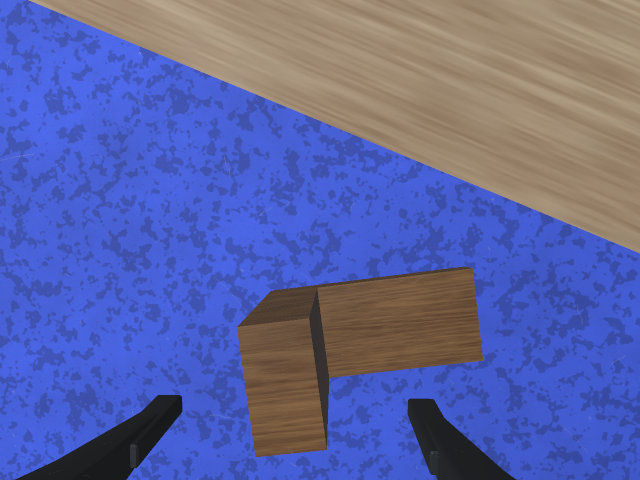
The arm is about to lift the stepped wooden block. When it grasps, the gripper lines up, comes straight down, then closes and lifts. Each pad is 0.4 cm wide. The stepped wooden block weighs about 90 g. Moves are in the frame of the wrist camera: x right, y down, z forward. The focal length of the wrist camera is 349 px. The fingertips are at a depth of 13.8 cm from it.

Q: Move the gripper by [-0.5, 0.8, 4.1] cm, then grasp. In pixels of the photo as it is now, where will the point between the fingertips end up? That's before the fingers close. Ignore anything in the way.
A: [290, 383]

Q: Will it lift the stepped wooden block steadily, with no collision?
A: Yes.

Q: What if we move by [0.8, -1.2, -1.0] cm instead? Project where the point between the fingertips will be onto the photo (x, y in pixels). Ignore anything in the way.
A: [314, 385]

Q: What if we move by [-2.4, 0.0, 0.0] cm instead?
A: [232, 405]
